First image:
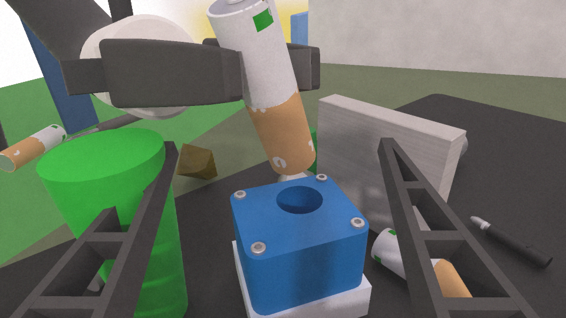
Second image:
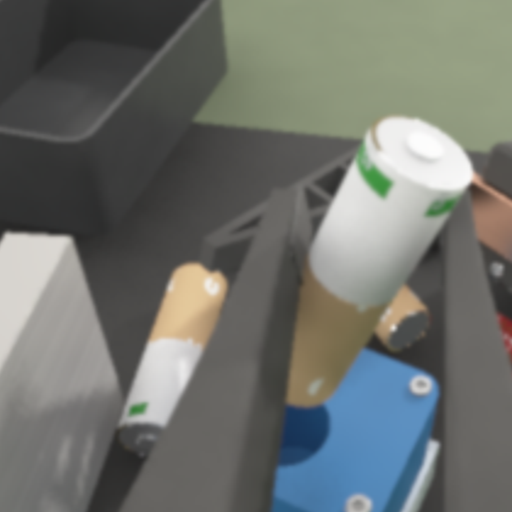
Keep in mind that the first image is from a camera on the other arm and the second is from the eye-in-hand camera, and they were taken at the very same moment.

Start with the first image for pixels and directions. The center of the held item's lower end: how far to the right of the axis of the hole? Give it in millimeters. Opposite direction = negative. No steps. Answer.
-2.7
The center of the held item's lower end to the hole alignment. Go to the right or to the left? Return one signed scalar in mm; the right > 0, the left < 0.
2.7
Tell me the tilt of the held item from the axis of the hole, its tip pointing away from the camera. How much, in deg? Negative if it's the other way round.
16
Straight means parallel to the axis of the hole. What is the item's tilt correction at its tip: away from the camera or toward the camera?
The tip needs 16° toward the camera.
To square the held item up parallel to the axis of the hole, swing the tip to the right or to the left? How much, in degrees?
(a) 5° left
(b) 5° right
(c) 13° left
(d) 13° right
c
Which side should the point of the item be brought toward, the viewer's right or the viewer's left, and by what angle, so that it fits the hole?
The viewer's left, 13°
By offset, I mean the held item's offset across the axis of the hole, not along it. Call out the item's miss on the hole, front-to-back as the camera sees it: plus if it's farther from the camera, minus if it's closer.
-2.5 mm
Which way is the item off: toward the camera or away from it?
Toward the camera, 2.5 mm.
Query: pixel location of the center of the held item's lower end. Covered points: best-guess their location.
[293, 158]
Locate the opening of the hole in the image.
[299, 199]
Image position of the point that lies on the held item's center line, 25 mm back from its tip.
[278, 115]
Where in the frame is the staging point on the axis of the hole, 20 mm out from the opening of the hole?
[299, 164]
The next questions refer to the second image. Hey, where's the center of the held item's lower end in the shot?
[298, 369]
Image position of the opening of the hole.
[286, 425]
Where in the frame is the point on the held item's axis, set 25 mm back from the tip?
[335, 303]
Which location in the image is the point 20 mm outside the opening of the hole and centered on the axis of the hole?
[283, 380]
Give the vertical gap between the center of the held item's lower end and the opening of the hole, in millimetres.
24.8 mm
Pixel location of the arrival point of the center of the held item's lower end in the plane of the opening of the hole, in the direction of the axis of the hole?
[300, 426]
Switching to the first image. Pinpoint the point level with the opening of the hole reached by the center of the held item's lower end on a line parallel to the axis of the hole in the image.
[294, 202]
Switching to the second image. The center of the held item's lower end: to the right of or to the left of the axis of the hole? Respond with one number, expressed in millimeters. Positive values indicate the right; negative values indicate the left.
3.6
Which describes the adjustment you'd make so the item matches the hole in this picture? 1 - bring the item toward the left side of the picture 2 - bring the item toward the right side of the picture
1
